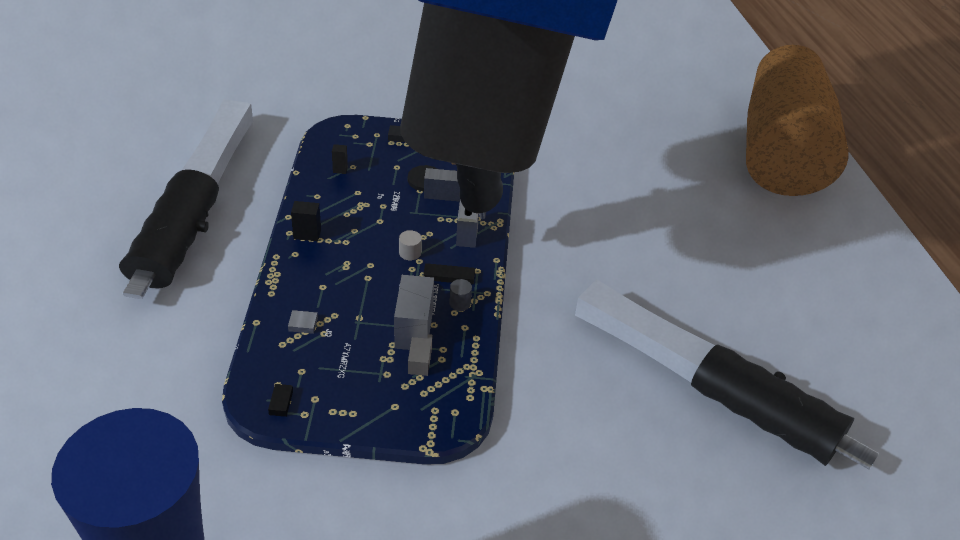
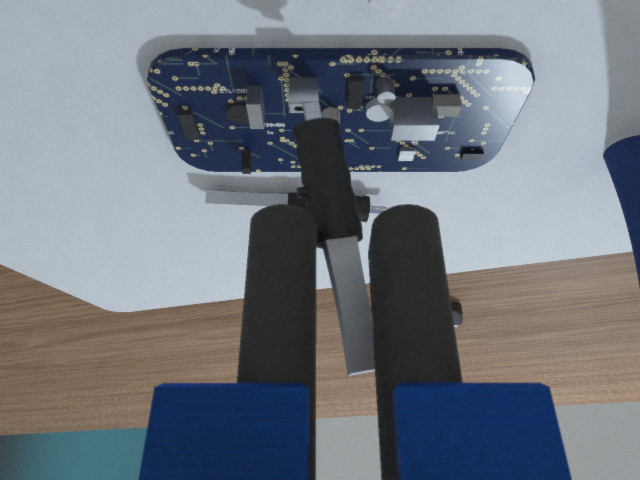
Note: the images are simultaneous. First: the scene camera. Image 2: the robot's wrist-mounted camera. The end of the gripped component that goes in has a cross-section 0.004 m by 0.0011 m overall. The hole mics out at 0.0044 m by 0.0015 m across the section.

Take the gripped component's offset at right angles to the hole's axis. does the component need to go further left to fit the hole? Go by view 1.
yes

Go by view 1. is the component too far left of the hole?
no

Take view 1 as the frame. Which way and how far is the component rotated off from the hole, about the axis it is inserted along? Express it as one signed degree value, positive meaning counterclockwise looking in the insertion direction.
-6°

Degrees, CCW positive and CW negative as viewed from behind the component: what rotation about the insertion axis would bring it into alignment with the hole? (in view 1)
6°

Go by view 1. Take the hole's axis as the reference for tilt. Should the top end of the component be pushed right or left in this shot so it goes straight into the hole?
Right.

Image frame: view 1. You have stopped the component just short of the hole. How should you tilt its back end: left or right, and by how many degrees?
Right, 7°

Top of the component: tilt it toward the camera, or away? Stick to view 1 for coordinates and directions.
Away

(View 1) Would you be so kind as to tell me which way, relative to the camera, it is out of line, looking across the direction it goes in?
Toward the camera

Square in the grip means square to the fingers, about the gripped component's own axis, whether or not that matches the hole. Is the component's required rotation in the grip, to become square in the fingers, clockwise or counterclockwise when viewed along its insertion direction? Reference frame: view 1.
Counterclockwise
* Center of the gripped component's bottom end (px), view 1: [483, 211]
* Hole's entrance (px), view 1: [468, 208]
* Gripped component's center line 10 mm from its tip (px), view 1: [479, 179]
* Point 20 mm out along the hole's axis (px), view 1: [473, 129]
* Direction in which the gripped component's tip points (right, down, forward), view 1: [0.08, 0.57, 0.82]
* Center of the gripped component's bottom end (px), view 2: [310, 103]
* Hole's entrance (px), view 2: [303, 108]
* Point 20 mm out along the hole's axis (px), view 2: [302, 183]
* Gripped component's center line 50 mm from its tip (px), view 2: [356, 322]
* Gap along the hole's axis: 1.1 mm
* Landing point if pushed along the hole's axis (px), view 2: [310, 99]
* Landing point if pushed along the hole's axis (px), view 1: [483, 215]
